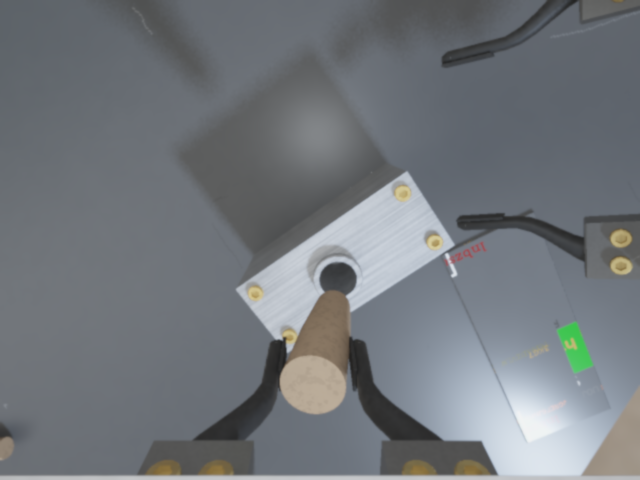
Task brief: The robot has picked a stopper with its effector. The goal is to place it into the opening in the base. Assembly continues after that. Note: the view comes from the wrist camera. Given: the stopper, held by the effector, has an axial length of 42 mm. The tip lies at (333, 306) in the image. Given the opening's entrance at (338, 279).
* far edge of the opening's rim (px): (339, 297)
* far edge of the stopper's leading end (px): (334, 321)
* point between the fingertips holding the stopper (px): (317, 346)
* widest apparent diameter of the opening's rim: 38 px
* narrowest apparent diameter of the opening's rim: 36 px
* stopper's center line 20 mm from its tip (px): (325, 336)
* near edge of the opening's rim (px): (336, 261)
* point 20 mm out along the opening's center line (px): (340, 300)
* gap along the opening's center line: 22.6 mm
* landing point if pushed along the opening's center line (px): (331, 281)
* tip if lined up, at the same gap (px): (341, 303)

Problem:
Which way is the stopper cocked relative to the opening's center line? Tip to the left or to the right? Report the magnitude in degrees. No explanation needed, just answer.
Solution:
8° right

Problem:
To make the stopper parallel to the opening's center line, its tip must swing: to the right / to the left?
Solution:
left

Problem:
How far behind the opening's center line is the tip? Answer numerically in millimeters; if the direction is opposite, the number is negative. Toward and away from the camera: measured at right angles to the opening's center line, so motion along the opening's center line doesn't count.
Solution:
0.6
